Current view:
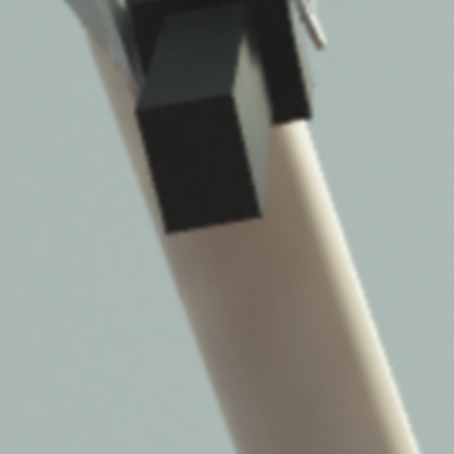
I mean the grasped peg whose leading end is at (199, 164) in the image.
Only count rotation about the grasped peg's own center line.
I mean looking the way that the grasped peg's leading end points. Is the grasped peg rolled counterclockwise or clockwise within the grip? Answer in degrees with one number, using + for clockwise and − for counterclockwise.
-13
